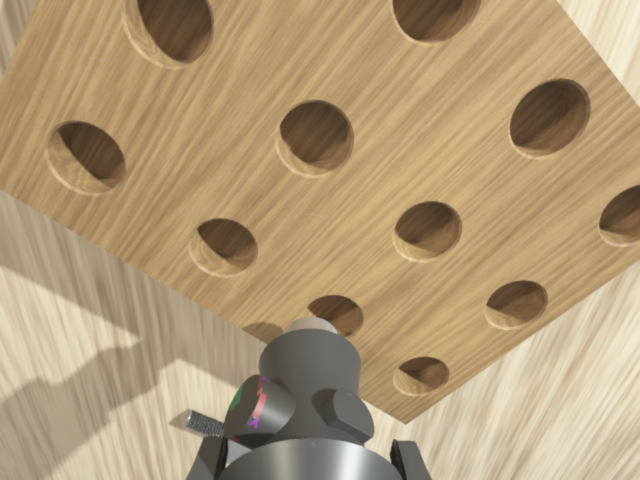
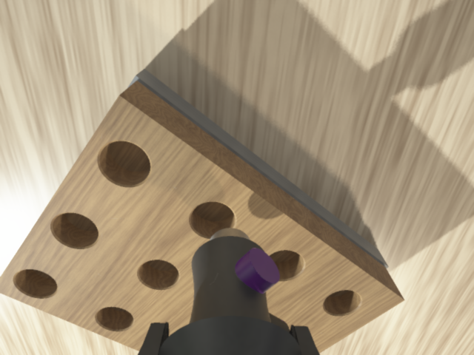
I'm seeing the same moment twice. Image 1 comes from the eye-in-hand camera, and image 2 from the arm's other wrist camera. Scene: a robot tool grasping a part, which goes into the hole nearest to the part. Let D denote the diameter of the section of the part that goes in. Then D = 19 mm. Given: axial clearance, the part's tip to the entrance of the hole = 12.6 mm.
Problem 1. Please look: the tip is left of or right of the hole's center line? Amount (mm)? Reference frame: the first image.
left, 8.2 mm

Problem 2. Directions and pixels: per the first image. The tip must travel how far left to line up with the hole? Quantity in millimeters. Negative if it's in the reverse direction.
-8.2

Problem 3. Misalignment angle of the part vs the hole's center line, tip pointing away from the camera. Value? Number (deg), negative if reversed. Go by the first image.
0

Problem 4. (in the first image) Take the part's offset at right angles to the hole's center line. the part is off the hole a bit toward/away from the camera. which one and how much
toward, 3.5 mm
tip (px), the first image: (310, 337)
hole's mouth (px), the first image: (332, 319)
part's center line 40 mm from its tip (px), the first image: (310, 445)
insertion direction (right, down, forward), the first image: [-0.02, -0.49, 0.87]
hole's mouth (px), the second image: (212, 220)
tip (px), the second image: (230, 243)
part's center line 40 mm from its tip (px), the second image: (230, 323)
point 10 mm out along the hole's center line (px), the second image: (211, 234)
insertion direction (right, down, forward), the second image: [-0.02, -0.49, 0.87]
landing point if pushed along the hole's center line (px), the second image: (230, 226)
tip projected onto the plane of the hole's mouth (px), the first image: (310, 313)
